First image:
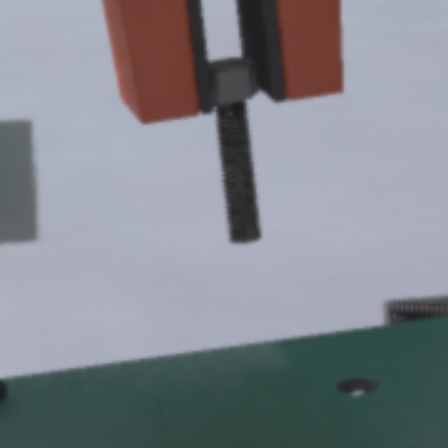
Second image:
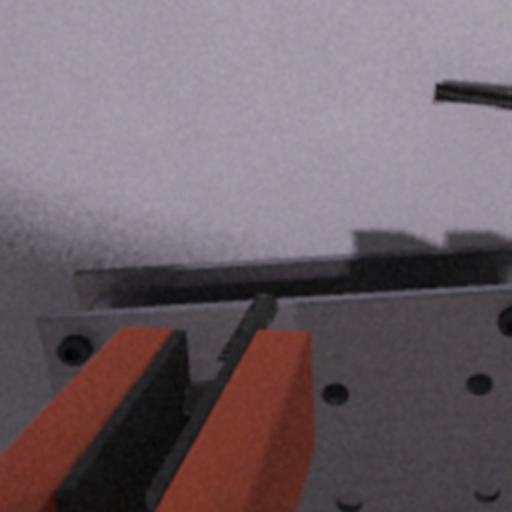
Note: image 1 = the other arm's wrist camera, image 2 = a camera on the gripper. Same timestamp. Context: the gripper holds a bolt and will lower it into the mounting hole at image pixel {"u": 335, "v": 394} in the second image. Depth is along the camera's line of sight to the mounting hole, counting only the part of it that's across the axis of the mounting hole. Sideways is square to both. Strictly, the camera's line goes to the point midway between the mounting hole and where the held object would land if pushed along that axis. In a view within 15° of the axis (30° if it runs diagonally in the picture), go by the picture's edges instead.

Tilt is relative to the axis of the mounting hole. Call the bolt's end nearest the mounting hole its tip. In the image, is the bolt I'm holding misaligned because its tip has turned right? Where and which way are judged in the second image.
Yes
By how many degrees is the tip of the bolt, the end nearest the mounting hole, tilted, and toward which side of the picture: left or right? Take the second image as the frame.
4° to the right
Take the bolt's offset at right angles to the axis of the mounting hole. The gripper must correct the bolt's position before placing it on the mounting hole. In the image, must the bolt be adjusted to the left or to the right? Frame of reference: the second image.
To the right
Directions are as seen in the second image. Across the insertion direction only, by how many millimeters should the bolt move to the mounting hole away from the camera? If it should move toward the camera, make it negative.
+21.1 mm
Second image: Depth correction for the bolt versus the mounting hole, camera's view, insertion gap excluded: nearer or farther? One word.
farther
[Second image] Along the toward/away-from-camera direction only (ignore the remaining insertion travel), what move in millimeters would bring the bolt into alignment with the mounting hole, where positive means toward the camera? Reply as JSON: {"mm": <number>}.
{"mm": -21.1}
